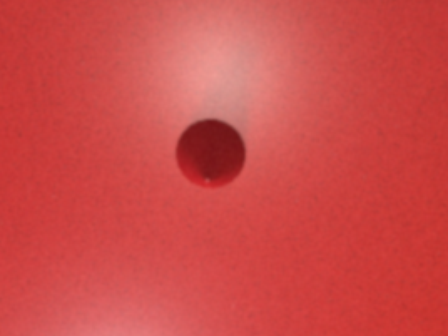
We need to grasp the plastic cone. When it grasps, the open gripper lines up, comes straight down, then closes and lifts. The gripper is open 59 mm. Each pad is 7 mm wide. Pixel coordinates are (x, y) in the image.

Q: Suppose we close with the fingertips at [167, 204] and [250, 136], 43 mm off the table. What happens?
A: It's held firmly, and lifts cleanly.
